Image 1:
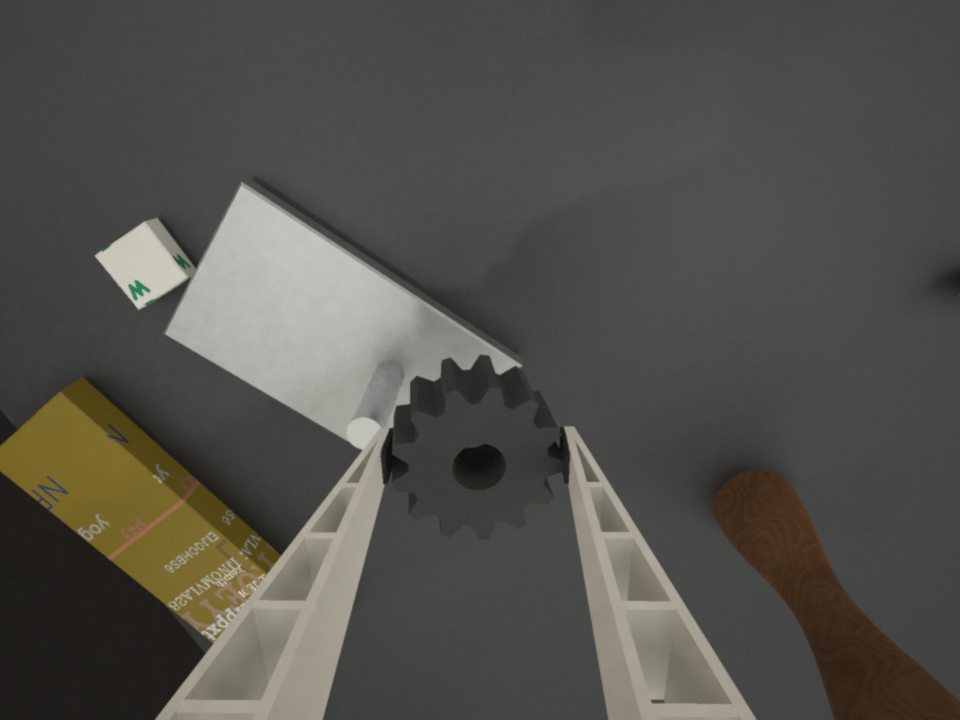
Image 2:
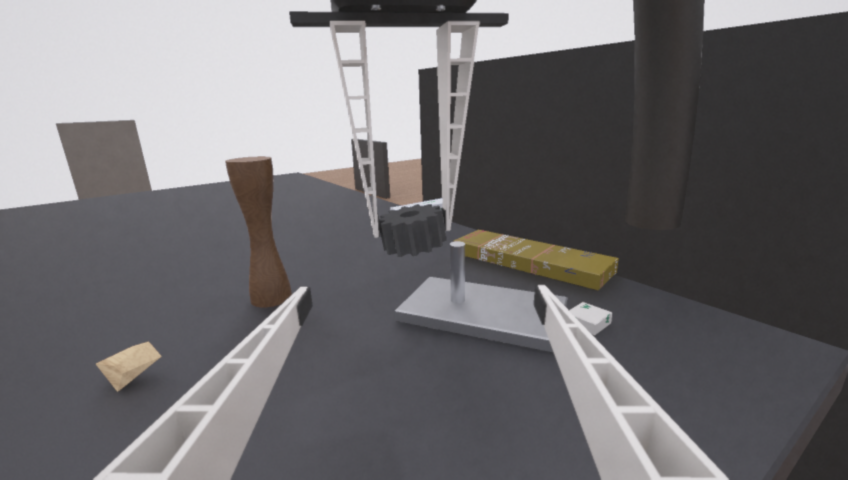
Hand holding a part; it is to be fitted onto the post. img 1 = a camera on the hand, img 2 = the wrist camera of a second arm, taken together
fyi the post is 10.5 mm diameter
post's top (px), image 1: [364, 433]
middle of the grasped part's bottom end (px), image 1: [470, 426]
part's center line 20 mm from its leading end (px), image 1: [478, 464]
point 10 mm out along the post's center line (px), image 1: [357, 451]
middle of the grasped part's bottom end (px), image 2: [415, 243]
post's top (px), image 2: [457, 243]
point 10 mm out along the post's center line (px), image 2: [457, 230]
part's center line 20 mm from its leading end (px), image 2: [410, 215]
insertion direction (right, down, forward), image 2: [0.03, 0.95, 0.32]
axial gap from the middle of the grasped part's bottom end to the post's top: 0.005 m
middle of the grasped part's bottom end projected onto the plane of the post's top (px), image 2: [415, 250]
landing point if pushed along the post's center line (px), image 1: [471, 418]
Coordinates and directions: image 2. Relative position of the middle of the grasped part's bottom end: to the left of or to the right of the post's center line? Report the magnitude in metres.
left, 0.029 m
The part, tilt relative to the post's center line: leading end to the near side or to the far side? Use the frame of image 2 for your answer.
far side
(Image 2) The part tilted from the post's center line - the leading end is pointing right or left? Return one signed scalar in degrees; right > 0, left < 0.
8
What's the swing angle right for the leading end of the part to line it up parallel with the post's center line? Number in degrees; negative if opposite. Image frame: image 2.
-8
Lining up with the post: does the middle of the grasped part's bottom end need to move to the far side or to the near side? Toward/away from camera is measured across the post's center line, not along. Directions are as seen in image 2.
far side
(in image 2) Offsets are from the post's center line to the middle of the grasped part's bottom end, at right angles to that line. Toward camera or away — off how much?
12 mm toward the camera.
